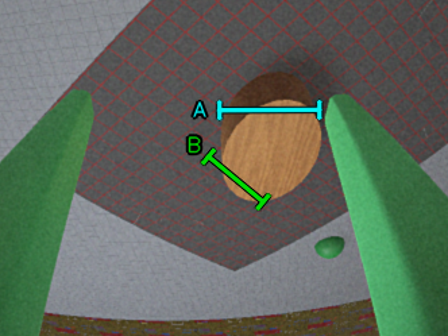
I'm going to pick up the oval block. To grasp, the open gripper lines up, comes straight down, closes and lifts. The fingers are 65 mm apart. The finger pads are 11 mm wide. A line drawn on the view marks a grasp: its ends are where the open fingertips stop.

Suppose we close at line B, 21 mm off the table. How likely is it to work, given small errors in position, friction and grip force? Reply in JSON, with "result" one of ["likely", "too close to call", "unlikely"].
{"result": "unlikely"}
